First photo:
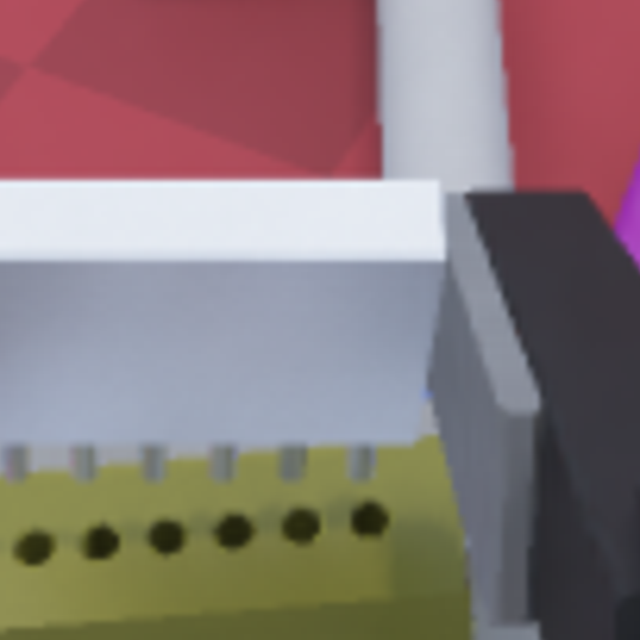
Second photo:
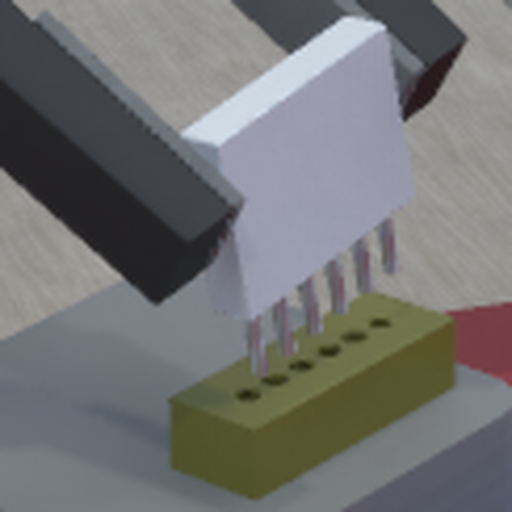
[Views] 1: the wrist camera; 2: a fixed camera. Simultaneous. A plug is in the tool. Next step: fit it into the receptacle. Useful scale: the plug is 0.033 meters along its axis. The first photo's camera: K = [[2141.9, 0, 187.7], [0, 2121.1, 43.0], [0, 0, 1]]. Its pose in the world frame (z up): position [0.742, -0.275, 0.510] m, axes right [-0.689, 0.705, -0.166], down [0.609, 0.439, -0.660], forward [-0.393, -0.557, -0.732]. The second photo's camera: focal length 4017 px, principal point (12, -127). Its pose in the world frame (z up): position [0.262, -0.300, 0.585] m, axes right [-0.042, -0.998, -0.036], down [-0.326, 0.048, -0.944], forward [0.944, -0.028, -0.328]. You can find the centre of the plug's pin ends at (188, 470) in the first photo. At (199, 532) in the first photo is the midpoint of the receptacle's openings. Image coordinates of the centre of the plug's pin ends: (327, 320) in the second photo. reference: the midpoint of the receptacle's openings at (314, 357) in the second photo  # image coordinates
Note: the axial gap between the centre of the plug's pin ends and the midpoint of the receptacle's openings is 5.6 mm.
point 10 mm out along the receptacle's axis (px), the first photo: (177, 464)
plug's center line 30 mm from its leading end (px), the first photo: (188, 246)
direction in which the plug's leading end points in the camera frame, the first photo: [0.00, 0.63, 0.78]
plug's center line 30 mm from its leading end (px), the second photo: (287, 103)
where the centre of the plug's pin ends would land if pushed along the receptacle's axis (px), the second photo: (328, 362)
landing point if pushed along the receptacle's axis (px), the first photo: (200, 507)
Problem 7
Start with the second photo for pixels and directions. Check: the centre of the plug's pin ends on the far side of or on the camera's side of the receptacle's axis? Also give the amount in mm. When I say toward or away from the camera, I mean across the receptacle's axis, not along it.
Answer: camera's side, 1 mm
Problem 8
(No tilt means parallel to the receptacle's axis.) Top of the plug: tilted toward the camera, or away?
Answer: Toward
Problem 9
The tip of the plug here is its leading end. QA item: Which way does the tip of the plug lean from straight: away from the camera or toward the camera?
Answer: The tip leans 6° away from the camera.
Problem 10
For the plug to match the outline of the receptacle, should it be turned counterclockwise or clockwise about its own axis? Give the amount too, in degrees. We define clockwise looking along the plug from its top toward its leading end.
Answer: 0°
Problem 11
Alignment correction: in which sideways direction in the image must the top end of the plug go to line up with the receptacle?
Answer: Right
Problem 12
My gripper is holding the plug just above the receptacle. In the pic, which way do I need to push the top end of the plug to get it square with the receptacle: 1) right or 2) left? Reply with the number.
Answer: 1
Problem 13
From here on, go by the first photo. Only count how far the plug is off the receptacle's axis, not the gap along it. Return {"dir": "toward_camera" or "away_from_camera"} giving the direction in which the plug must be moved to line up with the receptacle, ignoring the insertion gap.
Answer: {"dir": "toward_camera"}
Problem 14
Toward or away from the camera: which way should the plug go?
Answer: Toward the camera
